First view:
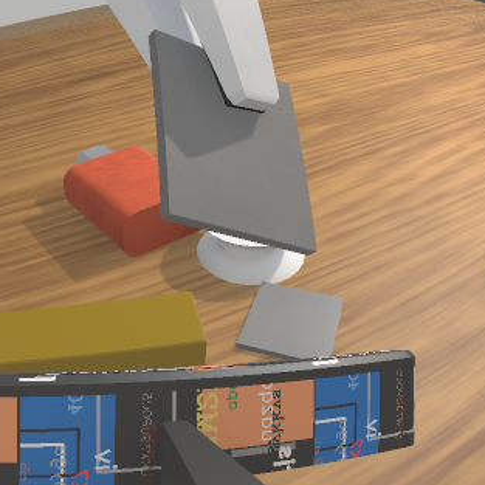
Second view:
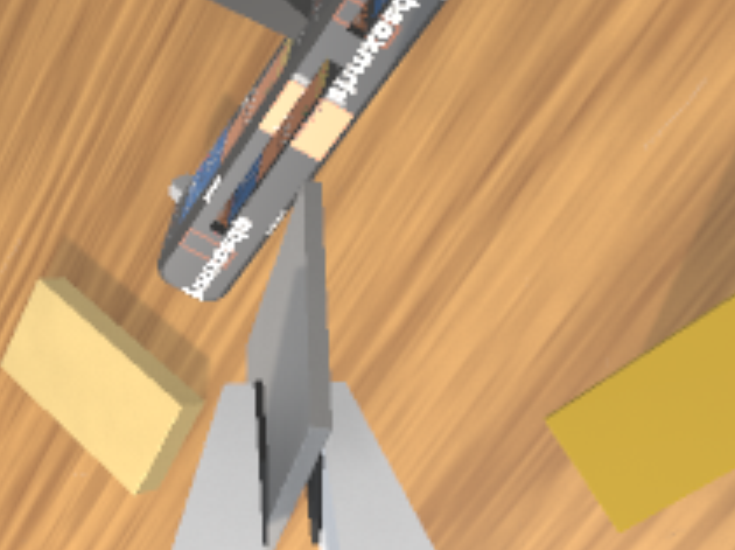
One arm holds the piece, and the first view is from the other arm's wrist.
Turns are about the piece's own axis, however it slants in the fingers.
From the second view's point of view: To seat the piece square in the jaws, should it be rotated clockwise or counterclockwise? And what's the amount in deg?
Counterclockwise, 12°

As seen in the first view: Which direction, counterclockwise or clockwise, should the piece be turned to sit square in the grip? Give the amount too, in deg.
Clockwise, 12°
